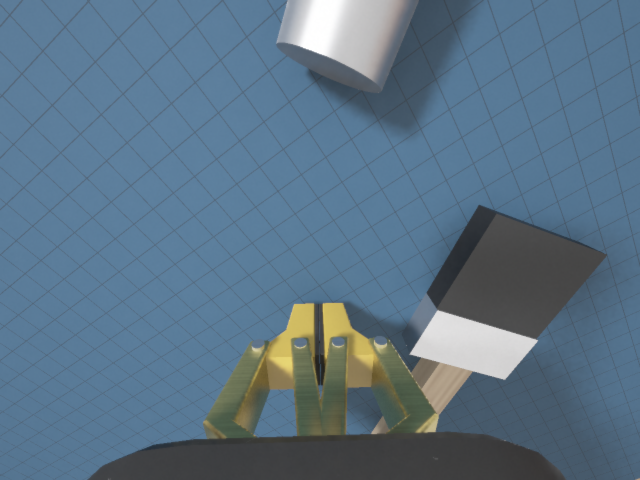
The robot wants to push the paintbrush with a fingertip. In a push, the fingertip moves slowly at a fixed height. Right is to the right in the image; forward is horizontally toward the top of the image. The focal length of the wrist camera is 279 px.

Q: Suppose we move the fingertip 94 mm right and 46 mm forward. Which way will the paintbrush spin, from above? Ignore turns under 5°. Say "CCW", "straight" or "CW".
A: CW

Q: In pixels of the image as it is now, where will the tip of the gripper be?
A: (554, 222)

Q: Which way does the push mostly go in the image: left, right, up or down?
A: right

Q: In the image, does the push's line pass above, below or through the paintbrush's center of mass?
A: Above it
